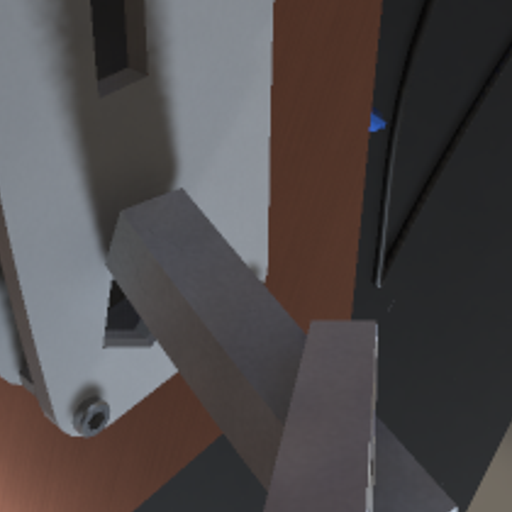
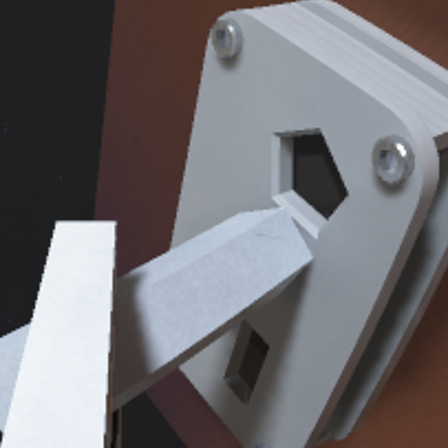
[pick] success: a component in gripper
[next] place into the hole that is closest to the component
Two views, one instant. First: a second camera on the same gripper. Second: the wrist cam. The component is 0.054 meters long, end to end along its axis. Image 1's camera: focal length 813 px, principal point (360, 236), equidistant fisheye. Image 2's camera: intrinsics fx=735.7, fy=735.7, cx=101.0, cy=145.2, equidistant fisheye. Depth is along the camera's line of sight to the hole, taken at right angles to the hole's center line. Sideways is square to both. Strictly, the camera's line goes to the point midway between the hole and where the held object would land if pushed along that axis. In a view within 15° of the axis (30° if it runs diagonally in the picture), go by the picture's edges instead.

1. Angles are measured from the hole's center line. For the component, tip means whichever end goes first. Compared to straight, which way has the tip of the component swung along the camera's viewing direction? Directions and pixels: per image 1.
Away from the camera

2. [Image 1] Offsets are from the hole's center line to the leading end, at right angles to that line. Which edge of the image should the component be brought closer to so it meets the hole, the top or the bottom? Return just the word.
bottom

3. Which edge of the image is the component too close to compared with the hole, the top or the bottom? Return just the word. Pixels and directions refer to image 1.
top

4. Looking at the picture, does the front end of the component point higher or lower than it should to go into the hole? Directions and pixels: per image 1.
higher

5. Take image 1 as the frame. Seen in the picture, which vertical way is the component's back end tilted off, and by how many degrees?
Down, 17°

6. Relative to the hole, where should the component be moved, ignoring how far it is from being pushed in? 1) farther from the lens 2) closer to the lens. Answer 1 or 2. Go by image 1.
1
